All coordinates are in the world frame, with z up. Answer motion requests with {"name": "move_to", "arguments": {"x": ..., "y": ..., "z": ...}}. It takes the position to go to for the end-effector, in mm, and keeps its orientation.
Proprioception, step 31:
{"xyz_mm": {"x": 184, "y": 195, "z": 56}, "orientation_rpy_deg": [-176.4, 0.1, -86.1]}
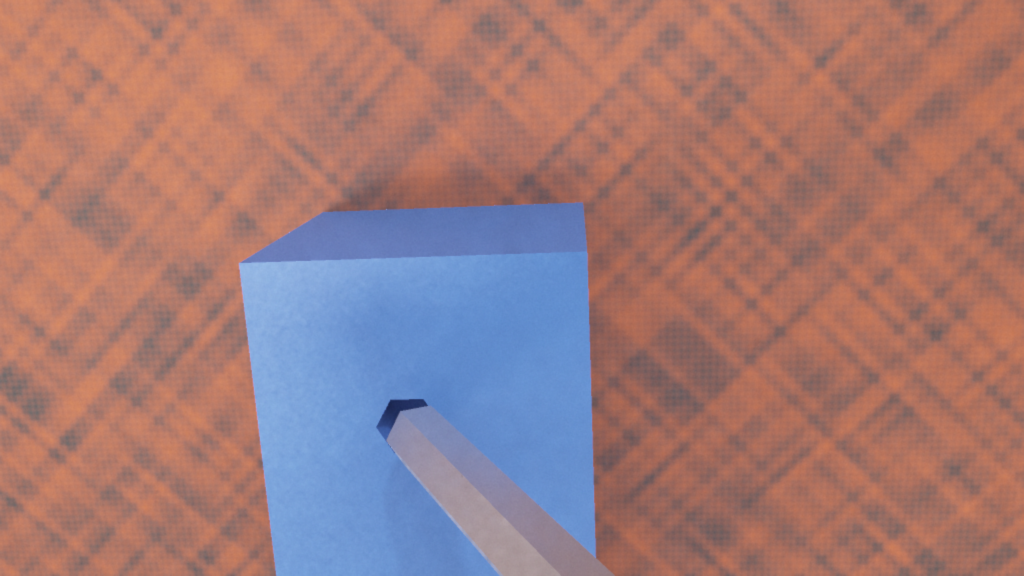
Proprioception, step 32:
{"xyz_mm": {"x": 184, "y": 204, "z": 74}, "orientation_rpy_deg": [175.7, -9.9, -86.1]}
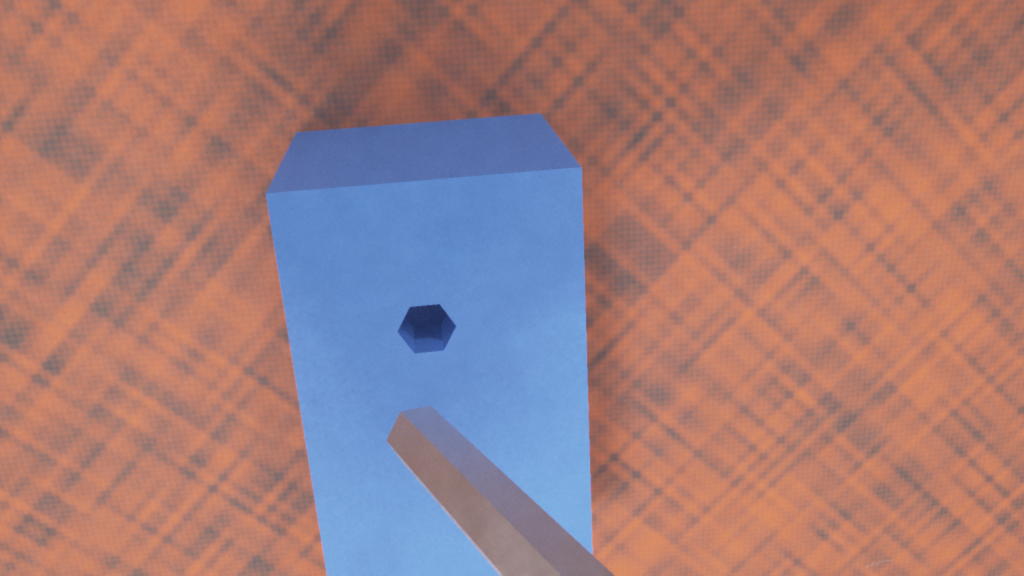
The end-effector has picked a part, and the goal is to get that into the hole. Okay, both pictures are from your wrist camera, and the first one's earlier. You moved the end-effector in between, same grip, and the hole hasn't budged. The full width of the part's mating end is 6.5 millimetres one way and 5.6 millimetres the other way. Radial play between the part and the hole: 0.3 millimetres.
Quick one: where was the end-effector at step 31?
{"x": 184, "y": 195, "z": 56}

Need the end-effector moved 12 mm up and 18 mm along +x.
{"name": "move_to", "arguments": {"x": 202, "y": 204, "z": 86}}
